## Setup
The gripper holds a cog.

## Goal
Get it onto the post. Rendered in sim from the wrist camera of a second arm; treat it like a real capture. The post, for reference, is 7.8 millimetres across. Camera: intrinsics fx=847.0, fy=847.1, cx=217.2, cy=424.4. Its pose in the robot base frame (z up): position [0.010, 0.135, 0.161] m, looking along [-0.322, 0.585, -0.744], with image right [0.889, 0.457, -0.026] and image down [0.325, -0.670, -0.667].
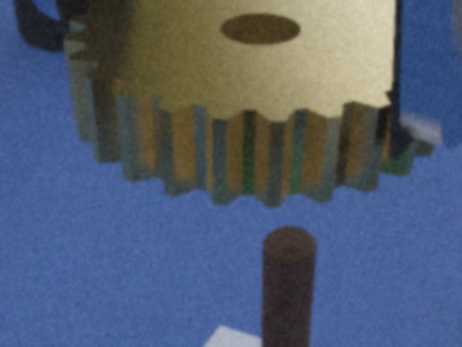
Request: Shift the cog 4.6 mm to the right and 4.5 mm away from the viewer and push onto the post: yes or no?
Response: No. Tilt the cog's tail end 2.1° toward the viewer, pivoting on its leading end. Then make that move, and slide it straight on.
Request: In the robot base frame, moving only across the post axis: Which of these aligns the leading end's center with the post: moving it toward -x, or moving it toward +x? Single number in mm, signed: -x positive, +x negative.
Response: -2.4
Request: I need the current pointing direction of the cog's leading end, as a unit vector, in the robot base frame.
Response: [-0.01, -0.04, -1.00]
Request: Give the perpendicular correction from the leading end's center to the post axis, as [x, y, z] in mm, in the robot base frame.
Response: [2.4, 6.0, 0.0]
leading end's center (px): (258,108)
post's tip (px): (290,236)
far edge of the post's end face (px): (290,225)
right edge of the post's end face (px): (309,236)
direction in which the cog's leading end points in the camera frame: [0.00, 0.69, 0.72]
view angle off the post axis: 54.4°
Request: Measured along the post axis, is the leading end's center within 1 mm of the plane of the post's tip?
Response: no
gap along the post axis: 21.6 mm
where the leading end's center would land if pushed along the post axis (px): (256,255)
